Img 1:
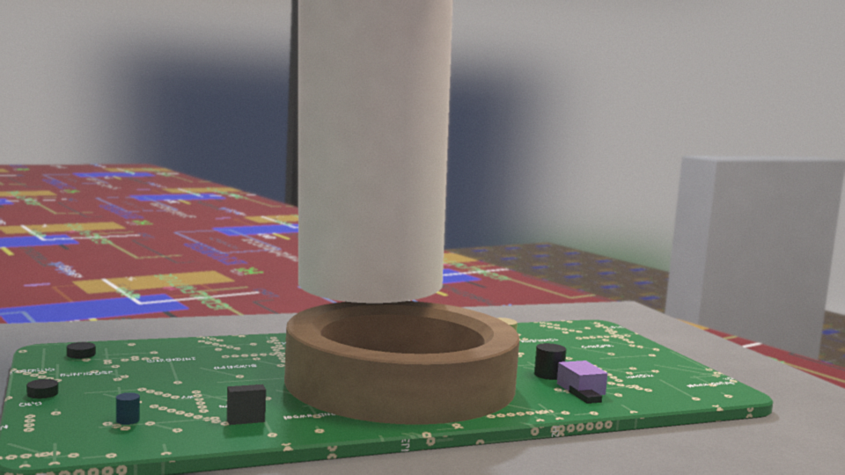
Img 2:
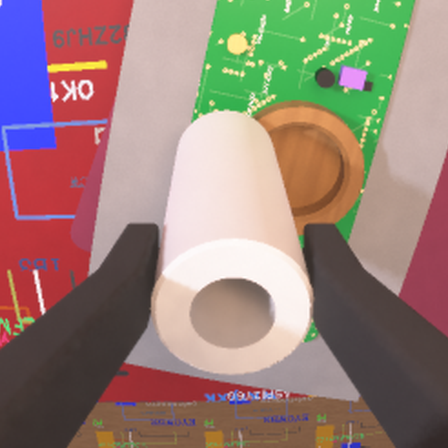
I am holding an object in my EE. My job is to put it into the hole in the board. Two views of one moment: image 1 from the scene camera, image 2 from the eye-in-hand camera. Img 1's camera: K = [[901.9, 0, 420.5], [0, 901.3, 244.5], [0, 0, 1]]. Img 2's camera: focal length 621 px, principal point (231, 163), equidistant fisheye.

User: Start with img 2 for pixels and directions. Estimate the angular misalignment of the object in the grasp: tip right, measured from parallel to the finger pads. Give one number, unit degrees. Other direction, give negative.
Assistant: -1

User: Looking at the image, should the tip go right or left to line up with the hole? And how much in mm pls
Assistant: 26.7 mm right

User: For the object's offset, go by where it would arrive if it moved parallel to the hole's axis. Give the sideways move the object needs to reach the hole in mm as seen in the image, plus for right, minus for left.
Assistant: +26.7 mm

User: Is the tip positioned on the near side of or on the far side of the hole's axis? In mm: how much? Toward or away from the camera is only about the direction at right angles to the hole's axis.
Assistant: 12.3 mm to the near side

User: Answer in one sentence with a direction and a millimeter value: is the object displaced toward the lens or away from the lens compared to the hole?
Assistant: It is displaced 12.3 mm toward the lens.

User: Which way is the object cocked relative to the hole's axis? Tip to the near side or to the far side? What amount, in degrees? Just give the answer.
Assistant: 3 deg to the near side

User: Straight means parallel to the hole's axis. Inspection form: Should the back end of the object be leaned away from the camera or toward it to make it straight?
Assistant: The back end should be leaned 3° toward the camera.

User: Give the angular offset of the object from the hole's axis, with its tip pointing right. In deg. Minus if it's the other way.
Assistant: -1
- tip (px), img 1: (370, 282)
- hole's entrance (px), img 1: (403, 327)
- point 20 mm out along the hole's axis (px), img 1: (408, 241)
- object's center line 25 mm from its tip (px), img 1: (372, 187)
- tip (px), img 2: (225, 157)
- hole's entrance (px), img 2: (298, 173)
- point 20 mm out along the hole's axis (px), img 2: (303, 190)
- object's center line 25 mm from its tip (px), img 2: (226, 181)
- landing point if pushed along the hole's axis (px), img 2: (225, 154)
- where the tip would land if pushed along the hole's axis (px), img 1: (370, 296)
